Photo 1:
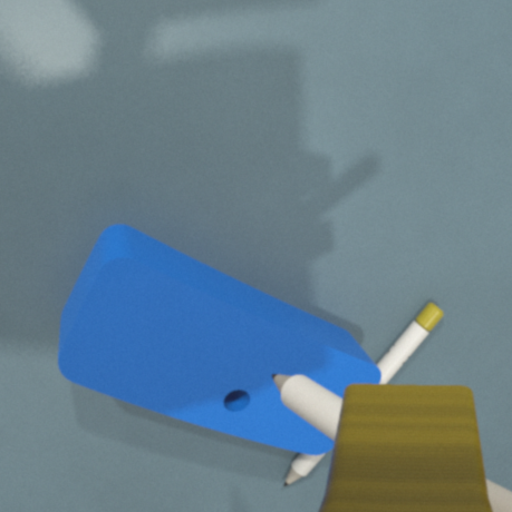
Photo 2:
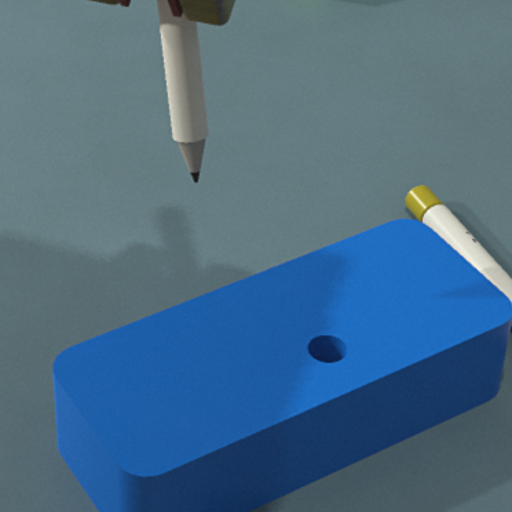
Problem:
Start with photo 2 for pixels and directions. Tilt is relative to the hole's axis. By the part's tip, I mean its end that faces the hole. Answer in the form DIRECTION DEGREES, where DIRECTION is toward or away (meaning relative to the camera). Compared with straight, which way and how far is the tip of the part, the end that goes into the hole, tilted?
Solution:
toward 15

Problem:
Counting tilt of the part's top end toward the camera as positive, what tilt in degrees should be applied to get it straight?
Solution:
15°

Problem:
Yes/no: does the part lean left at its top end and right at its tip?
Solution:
yes

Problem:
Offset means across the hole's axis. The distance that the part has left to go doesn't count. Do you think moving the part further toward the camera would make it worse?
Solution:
No

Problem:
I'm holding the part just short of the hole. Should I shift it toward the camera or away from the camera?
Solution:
I should shift it toward the camera.

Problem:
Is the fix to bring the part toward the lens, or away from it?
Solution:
Toward the lens, 14.1 mm.

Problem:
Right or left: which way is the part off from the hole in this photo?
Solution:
It's off to the left.

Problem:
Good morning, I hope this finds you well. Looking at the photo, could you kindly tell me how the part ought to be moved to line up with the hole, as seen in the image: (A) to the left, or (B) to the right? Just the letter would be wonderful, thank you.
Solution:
B
